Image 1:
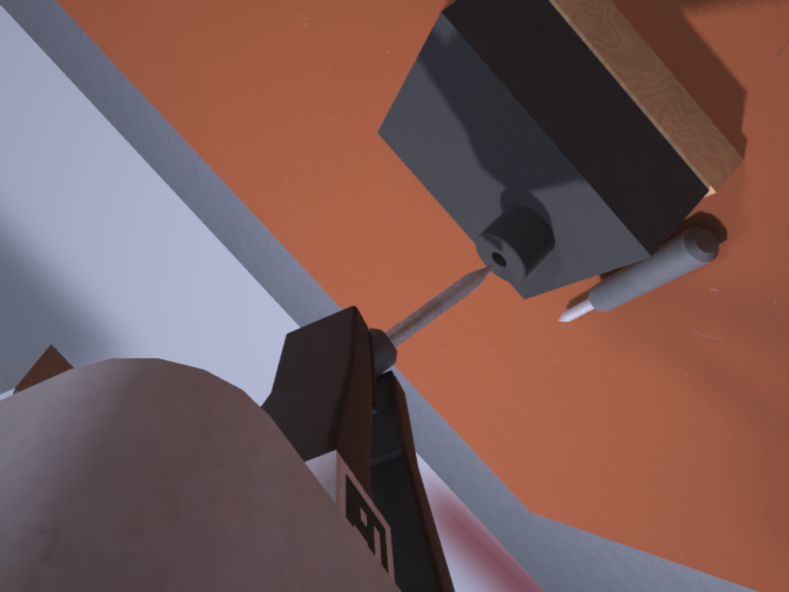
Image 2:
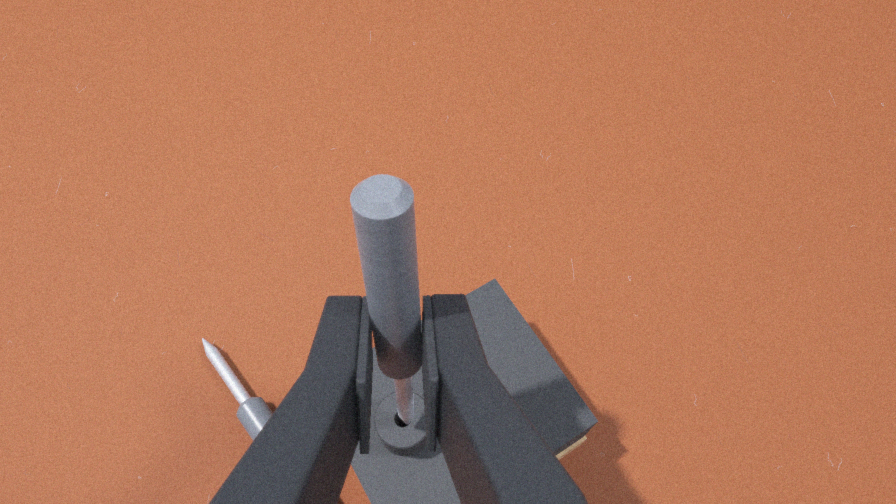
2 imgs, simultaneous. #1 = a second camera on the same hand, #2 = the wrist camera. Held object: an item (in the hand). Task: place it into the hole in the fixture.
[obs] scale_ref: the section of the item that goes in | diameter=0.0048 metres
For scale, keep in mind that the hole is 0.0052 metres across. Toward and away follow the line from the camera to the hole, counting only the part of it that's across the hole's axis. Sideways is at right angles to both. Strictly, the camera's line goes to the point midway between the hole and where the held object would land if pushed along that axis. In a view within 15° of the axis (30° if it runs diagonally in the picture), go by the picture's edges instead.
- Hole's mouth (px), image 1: [499, 259]
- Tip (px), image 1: [493, 265]
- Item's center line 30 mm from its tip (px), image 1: [402, 331]
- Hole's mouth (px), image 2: [402, 418]
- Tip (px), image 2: [407, 423]
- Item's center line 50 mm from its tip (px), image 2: [396, 327]
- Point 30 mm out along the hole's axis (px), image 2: [394, 391]
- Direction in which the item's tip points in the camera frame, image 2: [0.00, 0.65, 0.76]
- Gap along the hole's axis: 4.2 mm
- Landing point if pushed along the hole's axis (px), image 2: [408, 426]
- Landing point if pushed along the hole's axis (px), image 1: [503, 256]
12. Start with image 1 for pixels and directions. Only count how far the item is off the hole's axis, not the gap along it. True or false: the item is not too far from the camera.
True
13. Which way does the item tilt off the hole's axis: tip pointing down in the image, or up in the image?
Down
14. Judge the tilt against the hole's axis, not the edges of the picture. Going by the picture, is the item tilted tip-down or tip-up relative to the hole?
tip-down
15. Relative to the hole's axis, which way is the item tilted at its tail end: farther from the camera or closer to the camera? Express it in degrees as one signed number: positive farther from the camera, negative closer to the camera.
9
